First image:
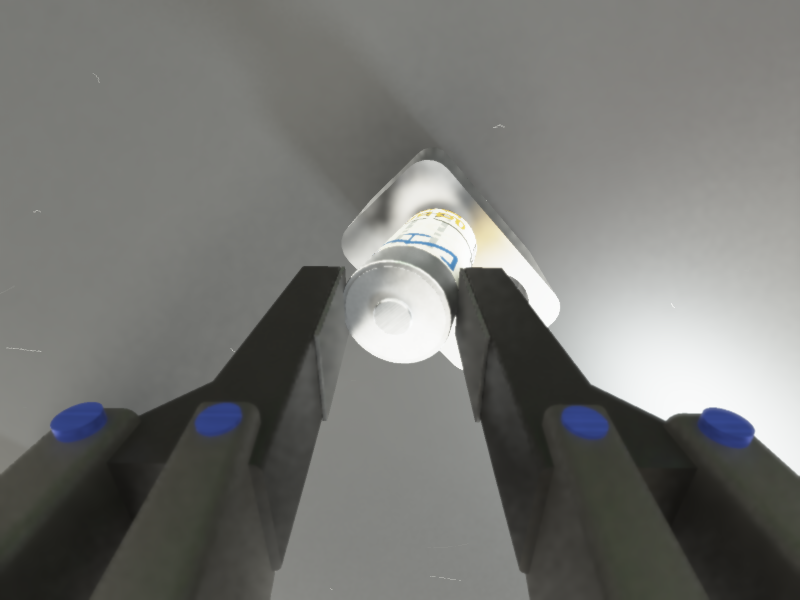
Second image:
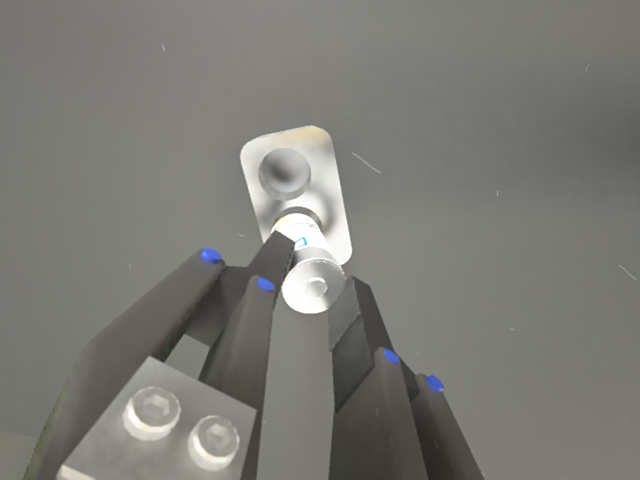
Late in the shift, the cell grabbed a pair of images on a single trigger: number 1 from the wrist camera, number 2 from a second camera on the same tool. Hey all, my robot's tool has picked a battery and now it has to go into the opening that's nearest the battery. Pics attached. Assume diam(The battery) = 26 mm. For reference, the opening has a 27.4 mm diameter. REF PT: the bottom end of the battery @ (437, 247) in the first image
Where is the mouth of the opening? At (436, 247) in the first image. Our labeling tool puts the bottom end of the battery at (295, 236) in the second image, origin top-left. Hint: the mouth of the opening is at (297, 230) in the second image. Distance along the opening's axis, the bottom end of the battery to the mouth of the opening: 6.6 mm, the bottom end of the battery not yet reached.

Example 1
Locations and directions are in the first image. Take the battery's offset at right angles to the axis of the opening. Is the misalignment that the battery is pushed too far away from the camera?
No

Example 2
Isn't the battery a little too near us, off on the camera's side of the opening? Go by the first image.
Yes

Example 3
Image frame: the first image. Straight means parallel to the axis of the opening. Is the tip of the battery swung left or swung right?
It's swung right.

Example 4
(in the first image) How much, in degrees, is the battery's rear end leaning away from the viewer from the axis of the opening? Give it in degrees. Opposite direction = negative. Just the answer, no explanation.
1
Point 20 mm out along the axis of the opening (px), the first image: (434, 267)
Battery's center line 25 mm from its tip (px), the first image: (419, 274)
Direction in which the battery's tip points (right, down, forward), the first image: [0.28, -0.42, 0.86]
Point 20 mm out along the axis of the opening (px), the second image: (298, 242)
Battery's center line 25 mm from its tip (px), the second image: (303, 258)
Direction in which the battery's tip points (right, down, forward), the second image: [-0.22, -0.41, 0.88]
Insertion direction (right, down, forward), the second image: [-0.07, -0.34, 0.94]
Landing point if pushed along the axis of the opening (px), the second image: (295, 232)
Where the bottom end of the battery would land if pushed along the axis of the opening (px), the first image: (437, 241)

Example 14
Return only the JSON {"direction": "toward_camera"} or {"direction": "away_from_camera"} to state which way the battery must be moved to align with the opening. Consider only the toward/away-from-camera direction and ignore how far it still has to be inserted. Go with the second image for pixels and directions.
{"direction": "toward_camera"}

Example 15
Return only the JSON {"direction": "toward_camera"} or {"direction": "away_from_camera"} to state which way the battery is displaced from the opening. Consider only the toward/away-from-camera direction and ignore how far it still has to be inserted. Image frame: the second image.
{"direction": "away_from_camera"}
